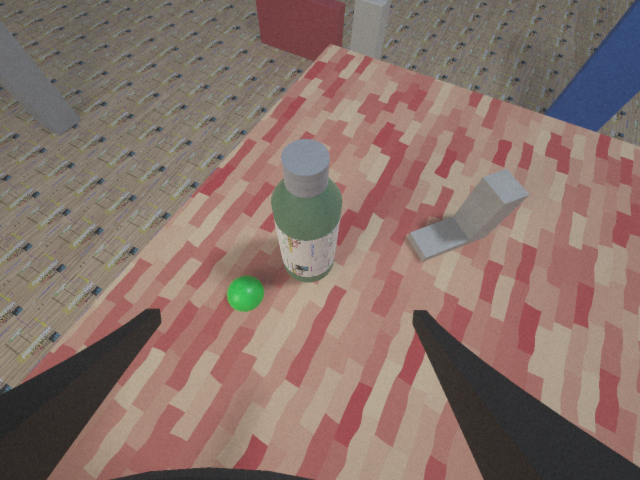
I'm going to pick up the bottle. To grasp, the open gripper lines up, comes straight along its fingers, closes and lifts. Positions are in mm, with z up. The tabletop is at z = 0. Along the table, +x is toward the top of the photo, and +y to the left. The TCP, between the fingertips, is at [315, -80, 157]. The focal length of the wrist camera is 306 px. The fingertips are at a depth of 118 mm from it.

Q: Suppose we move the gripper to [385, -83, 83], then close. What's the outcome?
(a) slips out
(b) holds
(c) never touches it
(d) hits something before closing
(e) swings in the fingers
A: a

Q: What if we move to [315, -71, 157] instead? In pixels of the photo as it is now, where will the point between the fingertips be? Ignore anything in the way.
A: [264, 315]

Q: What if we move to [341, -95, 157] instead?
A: [327, 253]

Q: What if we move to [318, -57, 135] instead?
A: [242, 320]

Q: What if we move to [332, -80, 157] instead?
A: [289, 273]

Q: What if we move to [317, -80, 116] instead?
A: [293, 331]

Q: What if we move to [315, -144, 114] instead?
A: [419, 337]

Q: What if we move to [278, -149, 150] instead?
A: [480, 426]

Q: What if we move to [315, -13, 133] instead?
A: [144, 328]
